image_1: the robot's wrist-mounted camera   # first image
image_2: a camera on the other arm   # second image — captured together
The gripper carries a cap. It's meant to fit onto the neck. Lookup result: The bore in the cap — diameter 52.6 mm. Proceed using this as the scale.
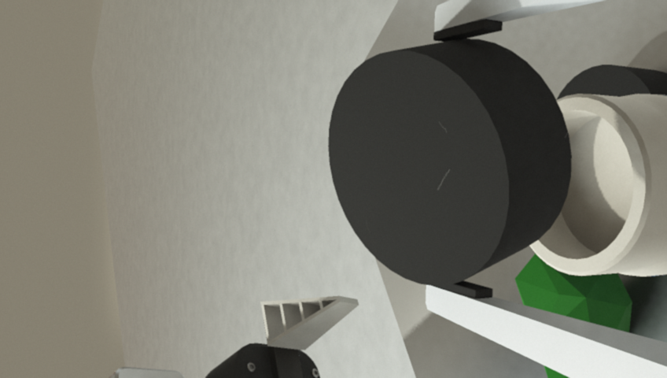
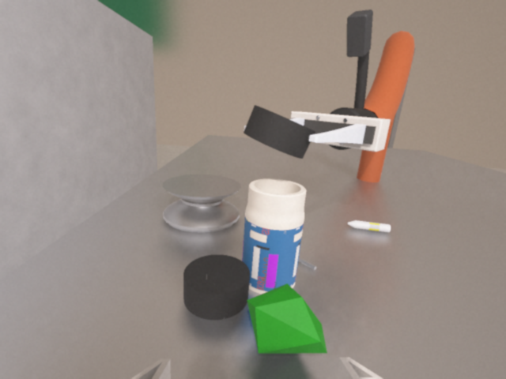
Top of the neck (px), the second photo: [277, 186]
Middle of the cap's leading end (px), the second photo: [273, 145]
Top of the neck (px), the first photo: [571, 184]
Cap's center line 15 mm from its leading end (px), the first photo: [435, 162]
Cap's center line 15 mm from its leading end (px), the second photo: [280, 129]
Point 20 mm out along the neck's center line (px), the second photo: [279, 164]
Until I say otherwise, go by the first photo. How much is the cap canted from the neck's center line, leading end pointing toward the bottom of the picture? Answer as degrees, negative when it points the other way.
-14
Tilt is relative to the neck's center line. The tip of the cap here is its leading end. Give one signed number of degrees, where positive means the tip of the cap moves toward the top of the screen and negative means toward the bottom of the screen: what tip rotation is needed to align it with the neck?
-14
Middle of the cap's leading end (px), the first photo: [472, 149]
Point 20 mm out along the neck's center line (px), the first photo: [517, 184]
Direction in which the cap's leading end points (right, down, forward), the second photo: [-0.39, 0.89, 0.25]
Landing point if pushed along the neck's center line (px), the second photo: [269, 184]
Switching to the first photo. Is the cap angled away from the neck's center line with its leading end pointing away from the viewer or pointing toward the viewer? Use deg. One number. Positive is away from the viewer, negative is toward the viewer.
13
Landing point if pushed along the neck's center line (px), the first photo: [572, 153]
